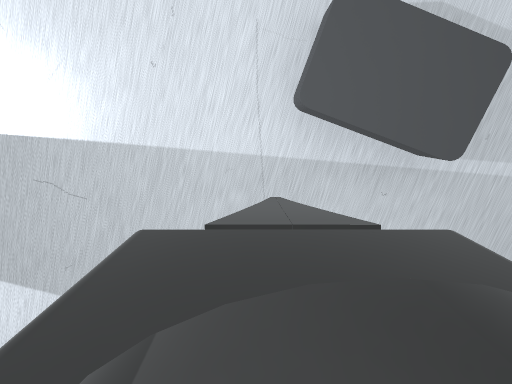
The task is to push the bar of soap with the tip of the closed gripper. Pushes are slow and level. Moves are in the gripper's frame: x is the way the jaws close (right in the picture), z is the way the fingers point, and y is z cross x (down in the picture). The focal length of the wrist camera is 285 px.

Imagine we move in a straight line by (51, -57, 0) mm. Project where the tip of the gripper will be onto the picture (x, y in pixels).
(374, 107)

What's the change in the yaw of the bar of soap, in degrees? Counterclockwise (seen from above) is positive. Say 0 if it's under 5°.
0

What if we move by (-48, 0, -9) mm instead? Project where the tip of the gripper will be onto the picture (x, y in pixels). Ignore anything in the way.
(187, 216)

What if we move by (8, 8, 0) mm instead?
(288, 225)
